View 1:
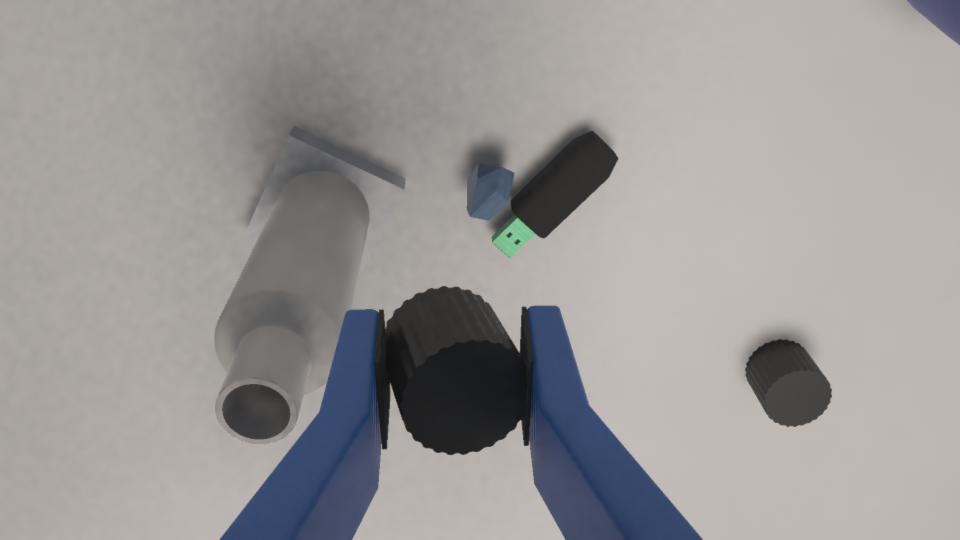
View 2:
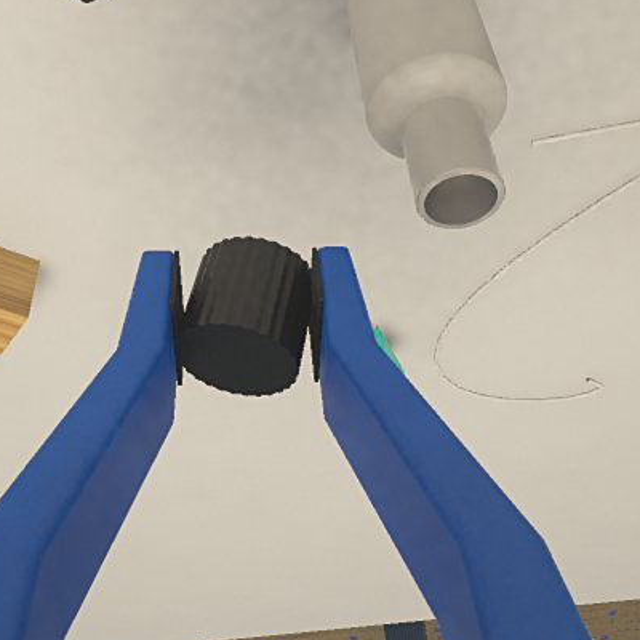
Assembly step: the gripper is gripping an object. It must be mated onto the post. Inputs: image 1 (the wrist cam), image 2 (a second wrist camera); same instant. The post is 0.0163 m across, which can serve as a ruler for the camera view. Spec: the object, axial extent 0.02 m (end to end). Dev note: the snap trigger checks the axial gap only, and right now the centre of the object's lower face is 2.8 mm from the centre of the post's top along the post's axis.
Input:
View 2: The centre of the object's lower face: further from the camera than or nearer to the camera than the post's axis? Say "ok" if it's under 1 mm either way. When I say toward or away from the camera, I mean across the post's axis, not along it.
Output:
Further
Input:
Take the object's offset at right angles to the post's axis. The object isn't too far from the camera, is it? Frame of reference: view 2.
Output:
Yes, it is.
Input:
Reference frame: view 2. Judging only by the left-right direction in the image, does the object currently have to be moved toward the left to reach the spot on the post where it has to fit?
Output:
No
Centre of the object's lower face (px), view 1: (440, 340)
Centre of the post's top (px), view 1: (256, 412)
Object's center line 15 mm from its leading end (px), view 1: (460, 383)
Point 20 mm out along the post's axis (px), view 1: (233, 479)
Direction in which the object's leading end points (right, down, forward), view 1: [-0.26, -0.42, 0.87]
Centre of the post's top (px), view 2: (460, 200)
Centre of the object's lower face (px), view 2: (258, 275)
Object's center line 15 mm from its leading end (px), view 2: (241, 339)
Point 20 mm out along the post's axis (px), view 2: (484, 288)
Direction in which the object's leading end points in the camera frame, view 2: [0.20, -0.72, 0.67]
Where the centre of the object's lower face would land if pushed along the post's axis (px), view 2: (258, 264)
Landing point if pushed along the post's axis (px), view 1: (440, 333)
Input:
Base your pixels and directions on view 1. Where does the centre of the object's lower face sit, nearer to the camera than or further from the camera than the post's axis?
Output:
Nearer
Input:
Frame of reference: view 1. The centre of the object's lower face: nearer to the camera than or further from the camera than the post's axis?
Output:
Nearer
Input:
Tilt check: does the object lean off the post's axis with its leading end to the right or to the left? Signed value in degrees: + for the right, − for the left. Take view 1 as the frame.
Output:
-13
